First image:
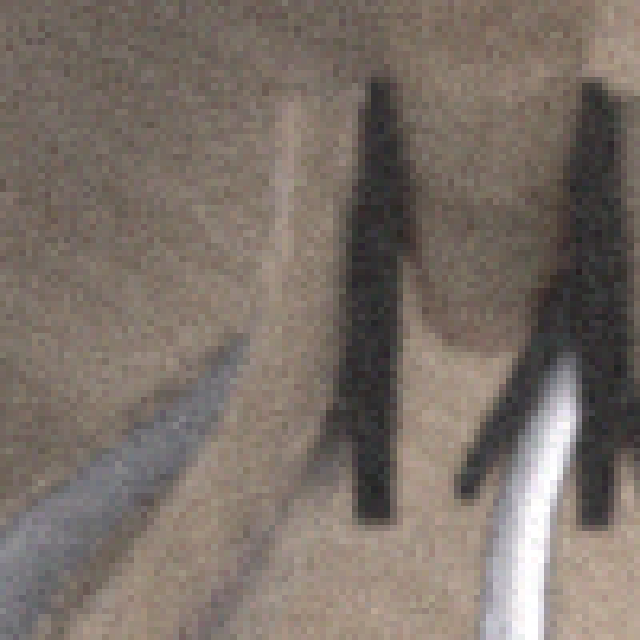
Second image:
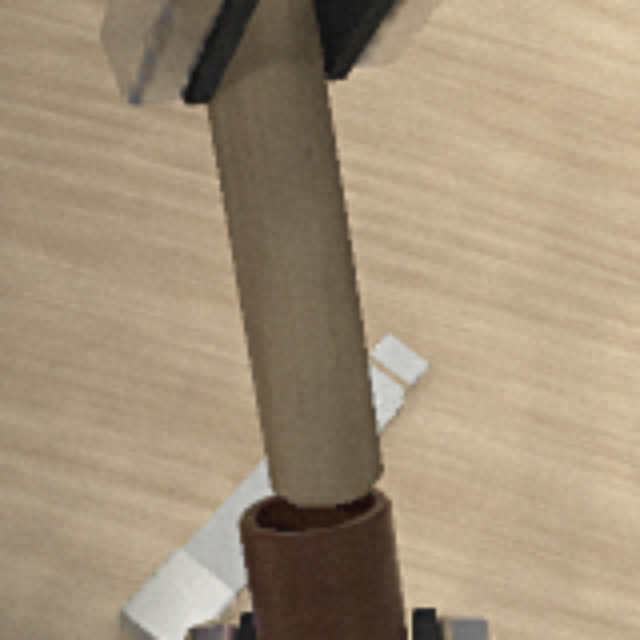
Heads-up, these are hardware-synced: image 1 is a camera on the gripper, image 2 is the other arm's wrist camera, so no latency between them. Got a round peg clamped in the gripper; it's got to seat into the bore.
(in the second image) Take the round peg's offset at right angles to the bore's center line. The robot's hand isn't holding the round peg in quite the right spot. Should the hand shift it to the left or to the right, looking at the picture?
It should shift it to the left.

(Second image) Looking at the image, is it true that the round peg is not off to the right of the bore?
No

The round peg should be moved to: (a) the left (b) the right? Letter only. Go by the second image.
a

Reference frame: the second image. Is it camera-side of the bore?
Yes.
